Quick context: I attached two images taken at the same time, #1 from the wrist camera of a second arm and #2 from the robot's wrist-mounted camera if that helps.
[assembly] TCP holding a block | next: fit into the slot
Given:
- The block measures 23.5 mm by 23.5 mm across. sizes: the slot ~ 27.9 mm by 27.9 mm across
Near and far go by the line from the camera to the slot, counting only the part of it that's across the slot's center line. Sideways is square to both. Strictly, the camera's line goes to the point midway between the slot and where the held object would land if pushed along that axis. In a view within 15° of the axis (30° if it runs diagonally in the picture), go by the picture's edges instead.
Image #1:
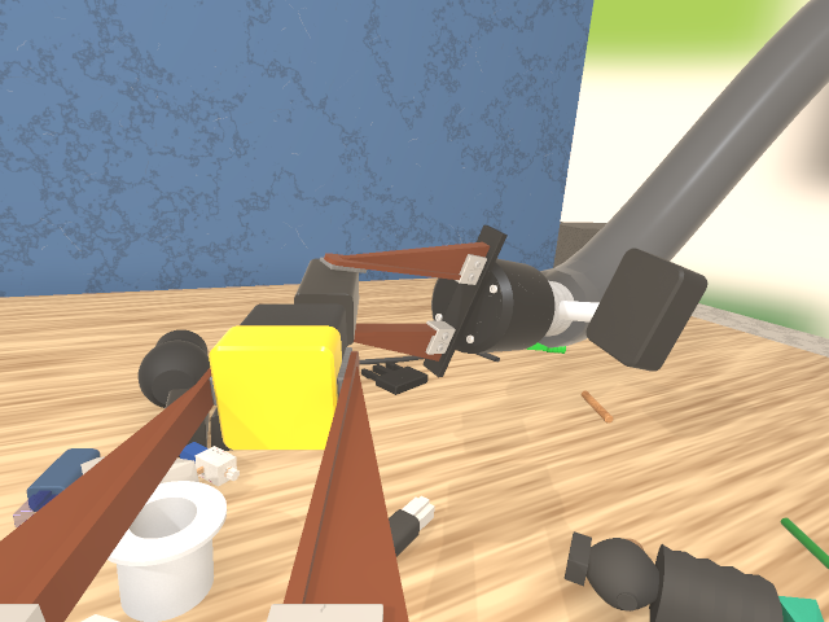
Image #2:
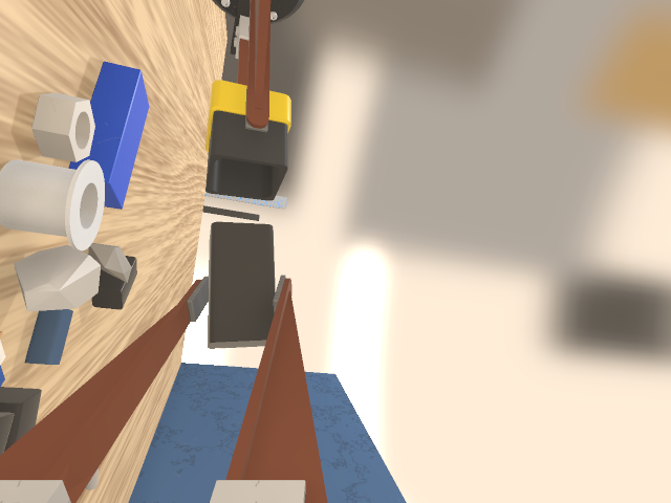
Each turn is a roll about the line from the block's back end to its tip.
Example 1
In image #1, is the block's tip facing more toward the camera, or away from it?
Toward

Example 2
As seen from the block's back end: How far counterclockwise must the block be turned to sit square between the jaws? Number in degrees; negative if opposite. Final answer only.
19.9
